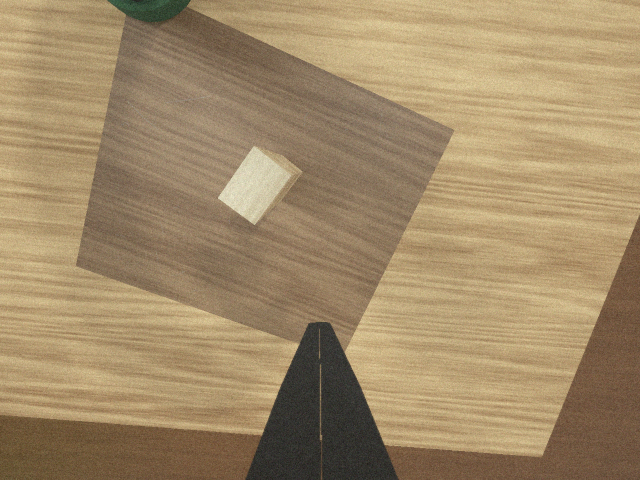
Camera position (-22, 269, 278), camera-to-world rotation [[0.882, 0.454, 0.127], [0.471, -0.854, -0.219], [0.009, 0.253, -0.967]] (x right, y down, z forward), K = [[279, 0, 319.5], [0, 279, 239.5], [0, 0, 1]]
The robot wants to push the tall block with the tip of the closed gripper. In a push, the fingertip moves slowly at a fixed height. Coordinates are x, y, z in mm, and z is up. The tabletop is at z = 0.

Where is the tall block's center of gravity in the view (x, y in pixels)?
(271, 181)
